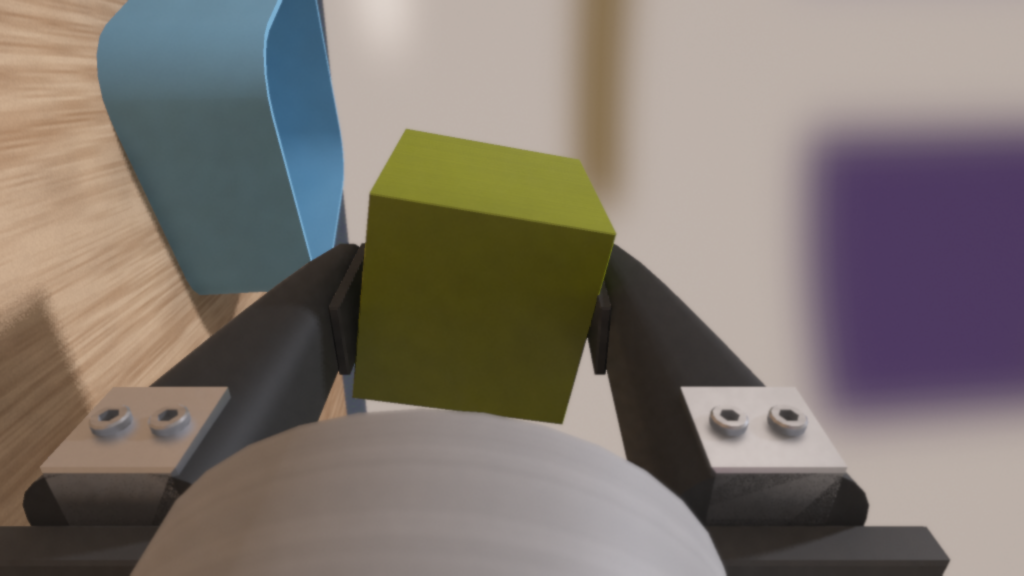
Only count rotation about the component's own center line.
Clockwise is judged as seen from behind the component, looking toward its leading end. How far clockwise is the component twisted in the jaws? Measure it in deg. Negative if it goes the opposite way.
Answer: 11

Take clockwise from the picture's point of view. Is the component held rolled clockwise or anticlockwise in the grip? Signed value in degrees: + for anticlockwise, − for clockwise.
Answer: -11

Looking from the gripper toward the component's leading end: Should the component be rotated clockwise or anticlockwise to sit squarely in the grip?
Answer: anticlockwise

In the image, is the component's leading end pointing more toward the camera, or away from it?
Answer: away
